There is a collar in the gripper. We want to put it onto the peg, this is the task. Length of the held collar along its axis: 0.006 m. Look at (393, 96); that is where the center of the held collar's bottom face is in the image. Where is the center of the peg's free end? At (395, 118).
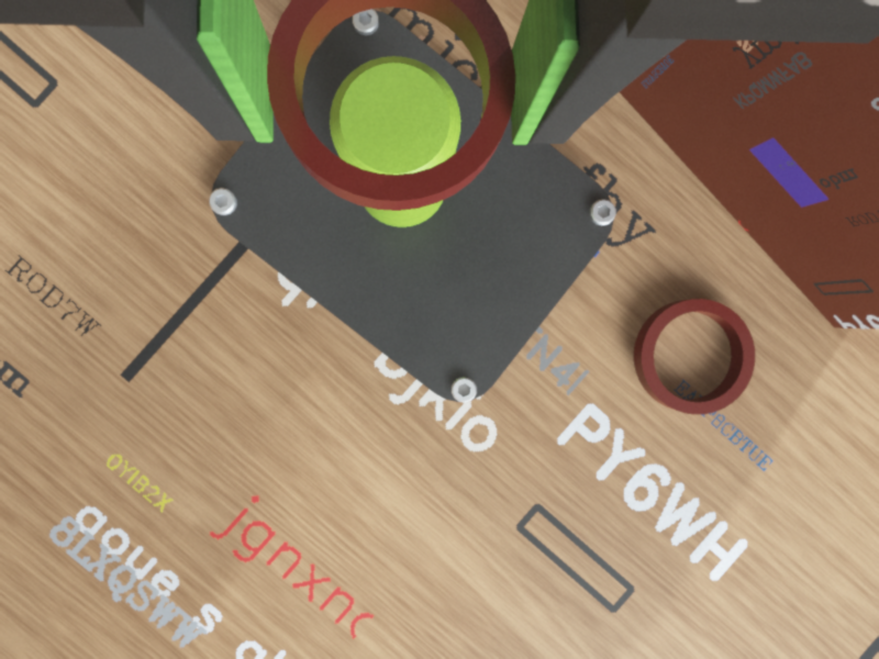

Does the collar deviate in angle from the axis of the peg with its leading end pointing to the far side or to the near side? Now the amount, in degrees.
near side, 1°
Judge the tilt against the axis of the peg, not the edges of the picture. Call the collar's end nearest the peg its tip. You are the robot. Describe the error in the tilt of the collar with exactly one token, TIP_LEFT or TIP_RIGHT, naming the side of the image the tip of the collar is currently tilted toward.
TIP_LEFT
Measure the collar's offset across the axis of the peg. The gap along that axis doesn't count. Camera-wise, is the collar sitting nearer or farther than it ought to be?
nearer
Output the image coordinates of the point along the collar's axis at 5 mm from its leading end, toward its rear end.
(393, 80)
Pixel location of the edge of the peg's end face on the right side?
(449, 113)
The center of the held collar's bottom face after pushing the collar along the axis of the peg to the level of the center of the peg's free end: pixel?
(398, 148)
